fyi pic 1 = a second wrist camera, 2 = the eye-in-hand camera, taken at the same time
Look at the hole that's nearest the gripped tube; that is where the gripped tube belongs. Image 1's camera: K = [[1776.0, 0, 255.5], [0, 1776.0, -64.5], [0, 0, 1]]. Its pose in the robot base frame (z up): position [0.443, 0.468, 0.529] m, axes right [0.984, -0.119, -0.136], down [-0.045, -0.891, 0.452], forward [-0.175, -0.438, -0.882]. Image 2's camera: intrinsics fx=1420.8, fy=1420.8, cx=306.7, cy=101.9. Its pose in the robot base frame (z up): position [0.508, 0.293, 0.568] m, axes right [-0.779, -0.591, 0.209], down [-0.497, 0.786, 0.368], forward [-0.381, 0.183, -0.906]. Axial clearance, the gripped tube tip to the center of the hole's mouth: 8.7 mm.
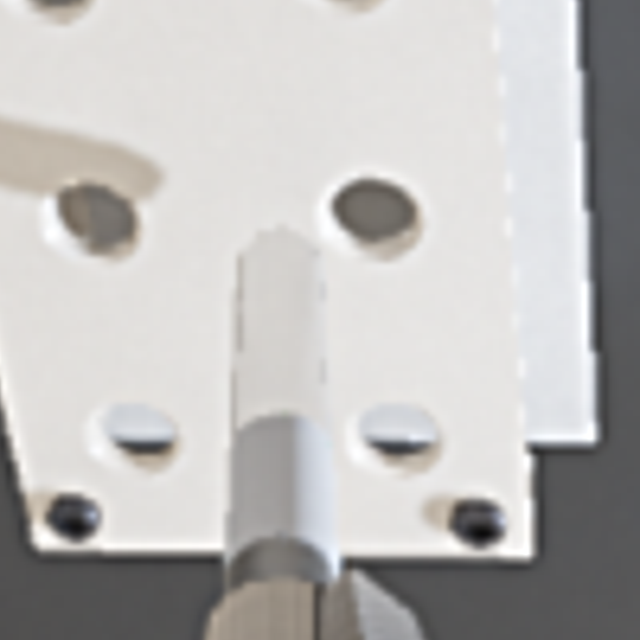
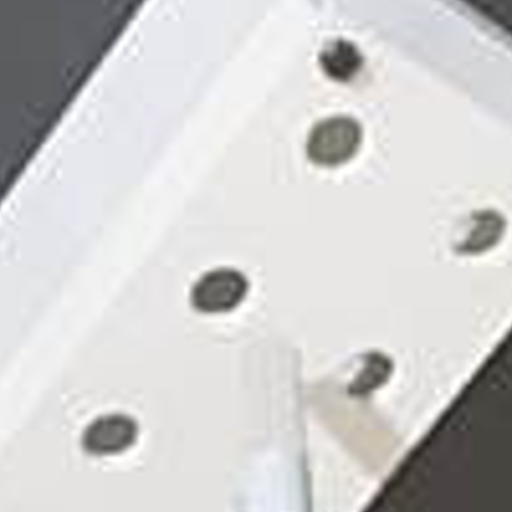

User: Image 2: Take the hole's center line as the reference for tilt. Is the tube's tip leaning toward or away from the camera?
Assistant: It's leaning away from the camera.
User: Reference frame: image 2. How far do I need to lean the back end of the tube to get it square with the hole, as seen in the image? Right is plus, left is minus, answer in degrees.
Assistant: 8°
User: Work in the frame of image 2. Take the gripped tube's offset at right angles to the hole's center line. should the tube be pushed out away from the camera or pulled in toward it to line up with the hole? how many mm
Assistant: pulled in toward the camera, 7 mm
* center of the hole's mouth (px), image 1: (370, 219)
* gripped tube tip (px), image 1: (280, 262)
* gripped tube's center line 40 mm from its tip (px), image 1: (281, 549)
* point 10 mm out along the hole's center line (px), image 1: (362, 281)
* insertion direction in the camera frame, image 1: [0.14, -0.45, 0.88]
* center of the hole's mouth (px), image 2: (222, 297)
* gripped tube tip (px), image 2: (270, 358)
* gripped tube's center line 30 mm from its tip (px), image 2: (277, 481)
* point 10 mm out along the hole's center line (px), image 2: (233, 331)
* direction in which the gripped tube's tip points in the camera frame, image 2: [-0.06, -0.36, 0.93]
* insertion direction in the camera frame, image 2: [-0.21, -0.37, 0.91]
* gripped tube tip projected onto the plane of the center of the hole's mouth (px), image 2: (259, 327)
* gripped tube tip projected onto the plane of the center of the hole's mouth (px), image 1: (291, 209)
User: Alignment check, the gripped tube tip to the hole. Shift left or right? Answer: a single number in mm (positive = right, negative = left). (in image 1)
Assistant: 8
